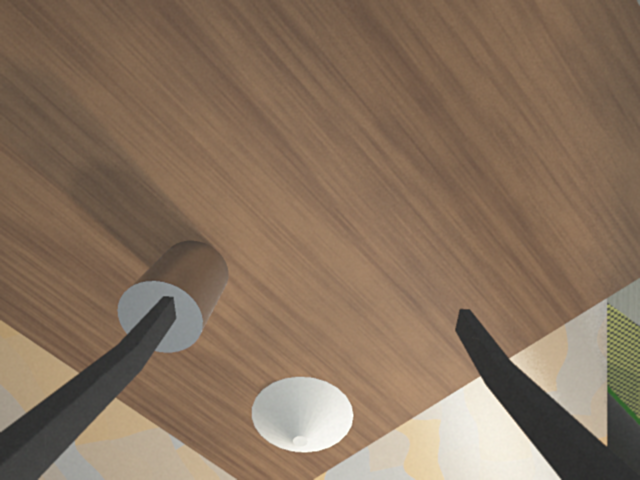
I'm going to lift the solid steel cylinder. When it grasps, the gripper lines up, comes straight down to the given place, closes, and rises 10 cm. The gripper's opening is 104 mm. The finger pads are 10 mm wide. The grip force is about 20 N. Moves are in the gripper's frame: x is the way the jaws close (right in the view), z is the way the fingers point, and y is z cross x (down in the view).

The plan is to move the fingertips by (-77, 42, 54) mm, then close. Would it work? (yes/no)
yes

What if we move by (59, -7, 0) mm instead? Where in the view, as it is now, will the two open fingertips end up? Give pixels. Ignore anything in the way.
(336, 299) and (622, 311)

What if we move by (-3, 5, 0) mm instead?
(170, 319) and (447, 331)
